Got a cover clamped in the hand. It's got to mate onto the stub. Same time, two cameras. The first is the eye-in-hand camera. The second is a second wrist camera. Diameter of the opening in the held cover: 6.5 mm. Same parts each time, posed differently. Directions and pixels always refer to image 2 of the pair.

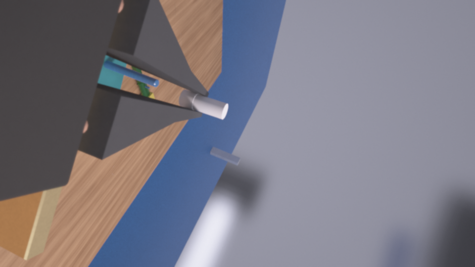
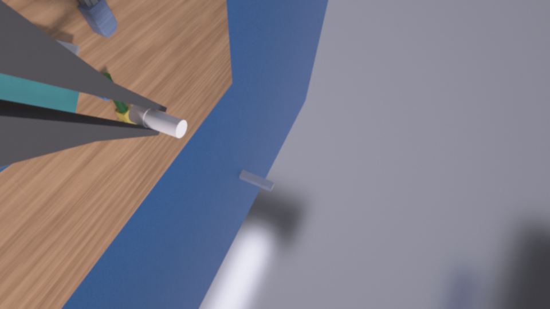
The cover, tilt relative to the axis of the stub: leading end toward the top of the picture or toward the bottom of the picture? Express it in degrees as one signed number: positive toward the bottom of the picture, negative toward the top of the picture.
2
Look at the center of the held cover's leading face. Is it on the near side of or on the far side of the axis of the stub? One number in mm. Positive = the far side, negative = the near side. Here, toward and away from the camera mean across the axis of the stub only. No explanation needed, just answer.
-3.0
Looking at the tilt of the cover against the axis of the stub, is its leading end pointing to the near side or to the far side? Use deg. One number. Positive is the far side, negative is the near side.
1
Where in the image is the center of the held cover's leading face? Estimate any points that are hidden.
(135, 112)
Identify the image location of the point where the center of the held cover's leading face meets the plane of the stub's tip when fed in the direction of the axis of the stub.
(103, 99)
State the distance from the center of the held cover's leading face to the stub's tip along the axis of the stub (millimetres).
24.4

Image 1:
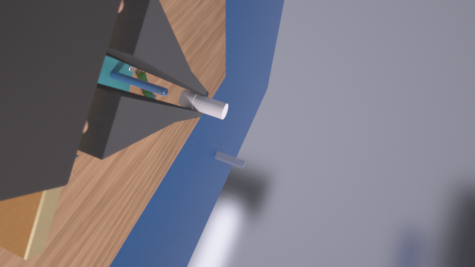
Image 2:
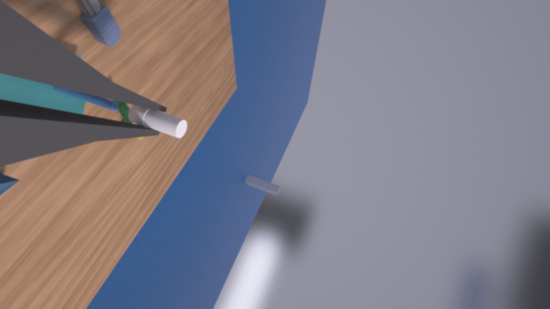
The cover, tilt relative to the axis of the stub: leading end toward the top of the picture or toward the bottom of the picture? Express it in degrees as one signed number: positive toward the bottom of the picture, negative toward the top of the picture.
0
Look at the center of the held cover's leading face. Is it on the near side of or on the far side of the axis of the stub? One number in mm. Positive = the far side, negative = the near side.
3.5
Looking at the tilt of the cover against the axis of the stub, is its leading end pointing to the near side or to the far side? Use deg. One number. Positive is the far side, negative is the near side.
0
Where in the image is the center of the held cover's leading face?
(135, 112)
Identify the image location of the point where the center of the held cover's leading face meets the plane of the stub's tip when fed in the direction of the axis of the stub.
(120, 107)
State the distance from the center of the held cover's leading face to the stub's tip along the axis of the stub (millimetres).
11.6

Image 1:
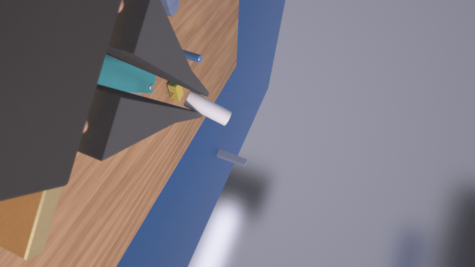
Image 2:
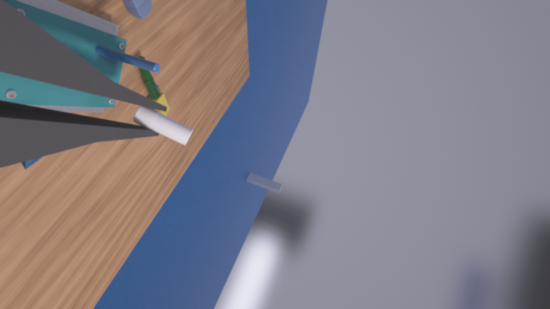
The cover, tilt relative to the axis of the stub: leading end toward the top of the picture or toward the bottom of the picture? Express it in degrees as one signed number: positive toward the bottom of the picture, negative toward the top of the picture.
-9
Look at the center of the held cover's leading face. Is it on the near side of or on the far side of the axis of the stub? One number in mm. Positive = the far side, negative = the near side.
-9.7
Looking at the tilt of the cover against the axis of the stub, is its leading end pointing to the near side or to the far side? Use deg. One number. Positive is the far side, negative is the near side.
-24
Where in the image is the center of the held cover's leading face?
(138, 112)
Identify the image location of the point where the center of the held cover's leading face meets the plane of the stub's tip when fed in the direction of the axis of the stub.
(134, 111)
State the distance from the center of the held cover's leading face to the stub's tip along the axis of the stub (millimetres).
2.7

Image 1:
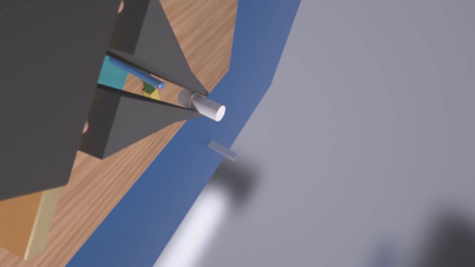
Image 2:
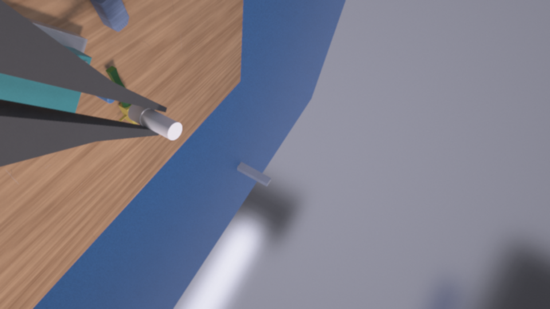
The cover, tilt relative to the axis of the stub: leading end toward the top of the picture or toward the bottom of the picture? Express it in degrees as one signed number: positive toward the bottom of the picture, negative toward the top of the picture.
1
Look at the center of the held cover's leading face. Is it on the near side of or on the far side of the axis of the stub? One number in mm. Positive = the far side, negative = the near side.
3.8
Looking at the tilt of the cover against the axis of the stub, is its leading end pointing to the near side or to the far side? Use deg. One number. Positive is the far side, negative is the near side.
10
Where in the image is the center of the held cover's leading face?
(136, 111)
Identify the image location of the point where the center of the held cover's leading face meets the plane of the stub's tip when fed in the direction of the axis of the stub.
(116, 100)
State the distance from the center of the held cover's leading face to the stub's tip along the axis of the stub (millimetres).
15.8
